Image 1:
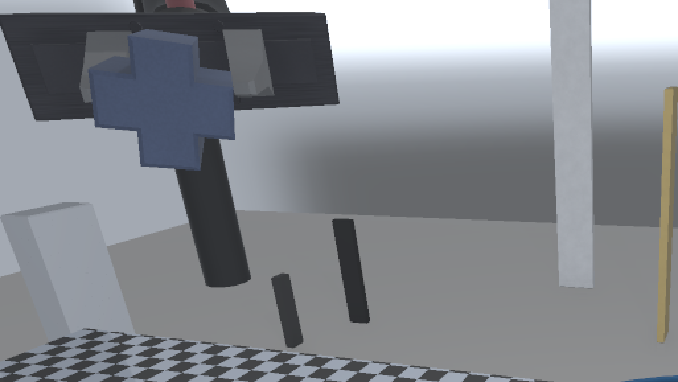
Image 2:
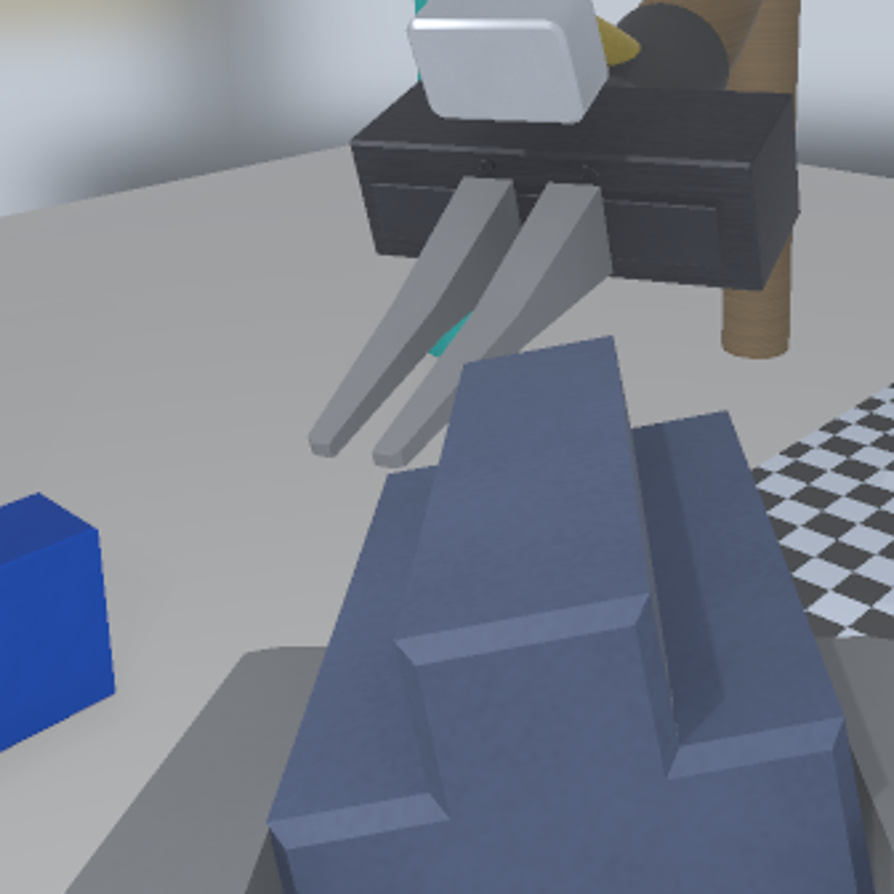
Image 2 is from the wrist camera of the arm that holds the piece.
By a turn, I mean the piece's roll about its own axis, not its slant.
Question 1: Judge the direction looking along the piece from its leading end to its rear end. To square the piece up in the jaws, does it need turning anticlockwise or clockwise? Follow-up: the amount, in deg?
10° anticlockwise
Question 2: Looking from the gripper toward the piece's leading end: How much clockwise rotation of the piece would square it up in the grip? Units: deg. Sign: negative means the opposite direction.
10
